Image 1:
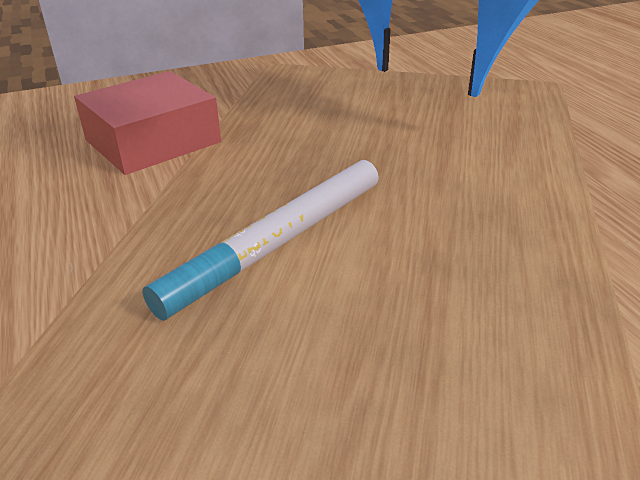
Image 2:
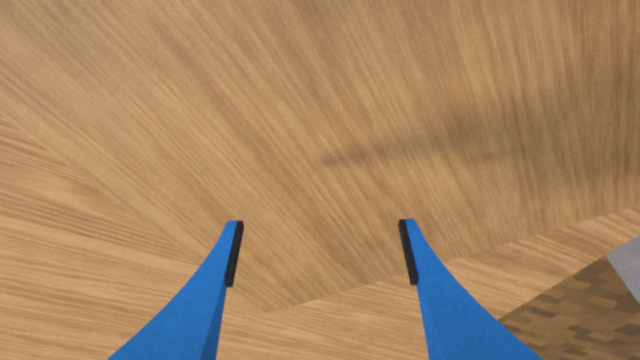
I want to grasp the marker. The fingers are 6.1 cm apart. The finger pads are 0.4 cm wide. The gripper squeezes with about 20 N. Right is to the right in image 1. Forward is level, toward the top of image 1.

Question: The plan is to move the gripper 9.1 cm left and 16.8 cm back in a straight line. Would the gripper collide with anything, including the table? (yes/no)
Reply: no
